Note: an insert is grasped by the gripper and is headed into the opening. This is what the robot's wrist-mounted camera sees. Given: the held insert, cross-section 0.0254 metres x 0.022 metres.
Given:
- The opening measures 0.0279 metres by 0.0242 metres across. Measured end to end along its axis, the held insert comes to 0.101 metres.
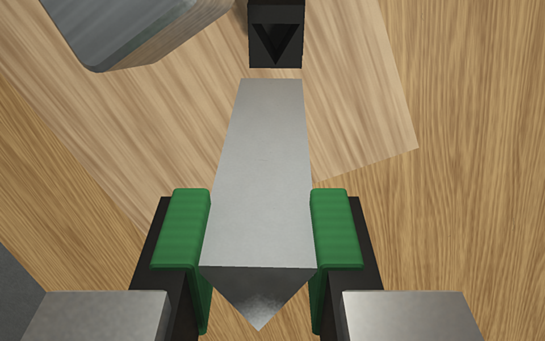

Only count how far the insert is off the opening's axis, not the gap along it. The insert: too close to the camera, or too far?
Too far
